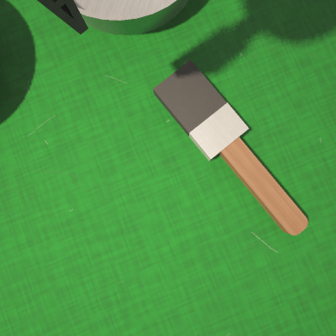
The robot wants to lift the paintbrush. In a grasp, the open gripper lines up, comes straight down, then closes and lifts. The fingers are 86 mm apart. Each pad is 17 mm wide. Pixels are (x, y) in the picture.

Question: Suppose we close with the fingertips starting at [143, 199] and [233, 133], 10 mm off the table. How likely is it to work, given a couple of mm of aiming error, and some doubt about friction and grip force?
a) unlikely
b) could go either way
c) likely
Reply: a
